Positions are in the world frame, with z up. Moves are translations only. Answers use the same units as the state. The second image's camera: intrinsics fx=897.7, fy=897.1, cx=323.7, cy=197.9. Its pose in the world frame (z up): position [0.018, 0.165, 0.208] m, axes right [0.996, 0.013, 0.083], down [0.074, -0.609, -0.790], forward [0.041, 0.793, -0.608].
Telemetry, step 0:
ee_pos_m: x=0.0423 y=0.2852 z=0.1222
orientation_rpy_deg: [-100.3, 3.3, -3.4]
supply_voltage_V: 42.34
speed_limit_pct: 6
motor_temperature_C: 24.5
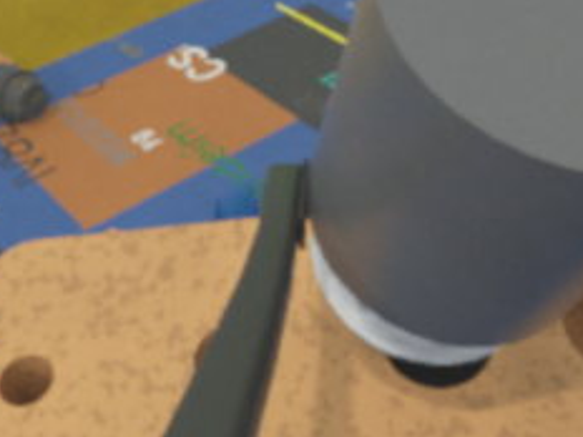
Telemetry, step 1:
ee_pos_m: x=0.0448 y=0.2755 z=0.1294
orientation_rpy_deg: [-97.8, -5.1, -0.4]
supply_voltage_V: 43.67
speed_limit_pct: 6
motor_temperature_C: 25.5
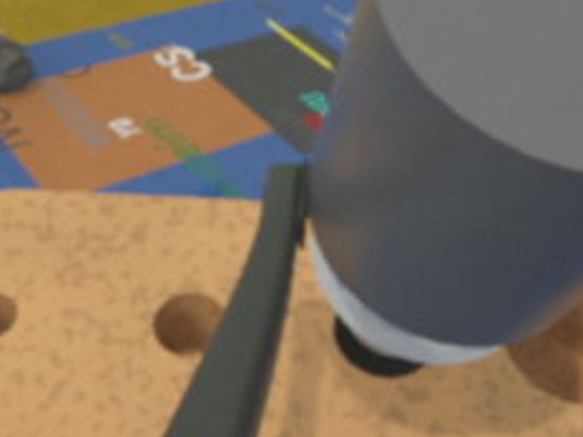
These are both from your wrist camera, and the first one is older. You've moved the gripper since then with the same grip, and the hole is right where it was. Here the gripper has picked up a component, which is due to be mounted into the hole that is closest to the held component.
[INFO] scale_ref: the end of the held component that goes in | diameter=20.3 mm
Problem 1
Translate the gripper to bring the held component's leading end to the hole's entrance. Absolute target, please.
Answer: x=0.0447 y=0.2799 z=0.1184
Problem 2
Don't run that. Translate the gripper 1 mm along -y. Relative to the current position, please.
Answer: x=0.0000 y=-0.0010 z=0.0000
